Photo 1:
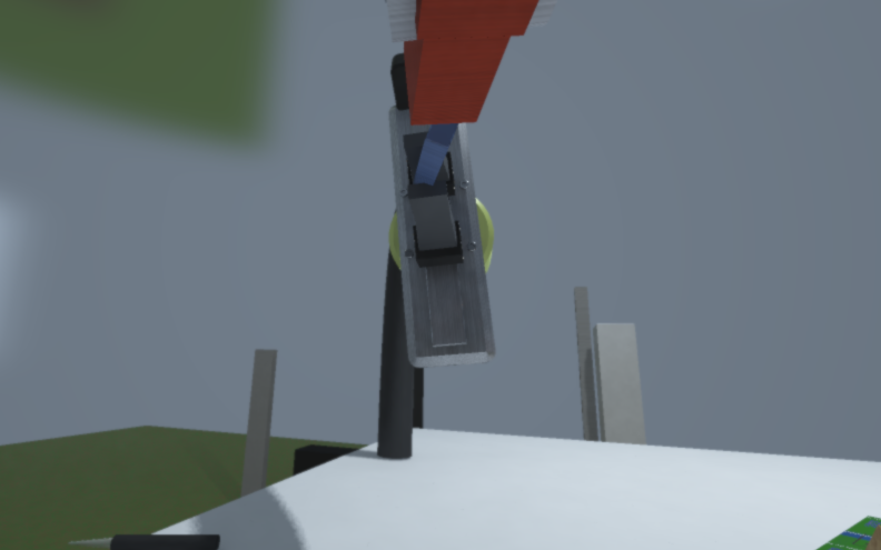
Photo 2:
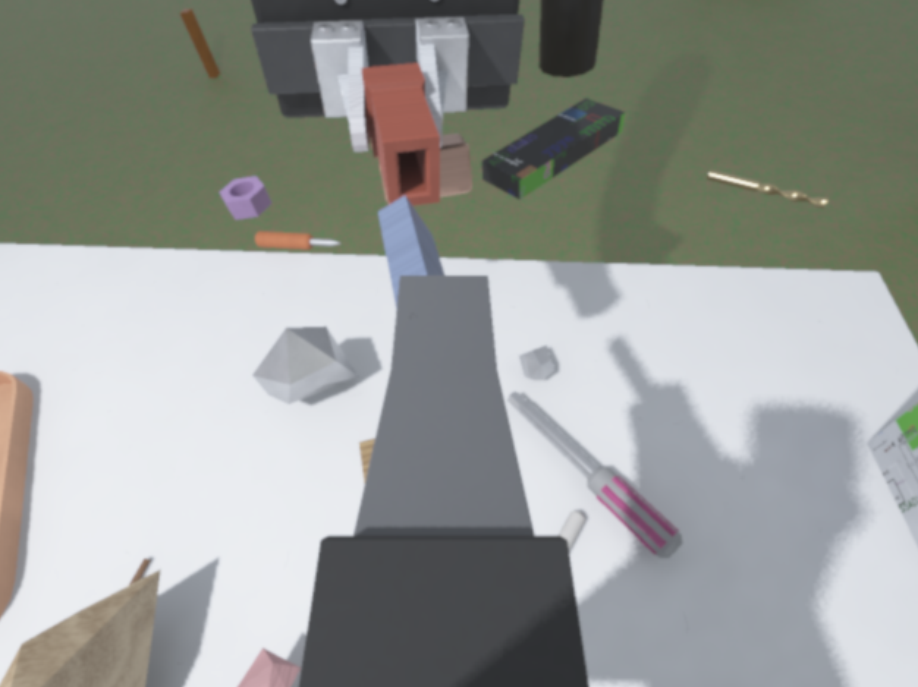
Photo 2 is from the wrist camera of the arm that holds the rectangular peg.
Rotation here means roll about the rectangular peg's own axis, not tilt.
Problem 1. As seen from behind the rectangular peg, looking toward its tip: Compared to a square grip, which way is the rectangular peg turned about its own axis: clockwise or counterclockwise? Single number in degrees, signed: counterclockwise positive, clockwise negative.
27
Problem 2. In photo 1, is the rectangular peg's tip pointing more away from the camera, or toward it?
Toward
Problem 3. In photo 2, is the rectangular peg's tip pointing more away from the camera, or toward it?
Away
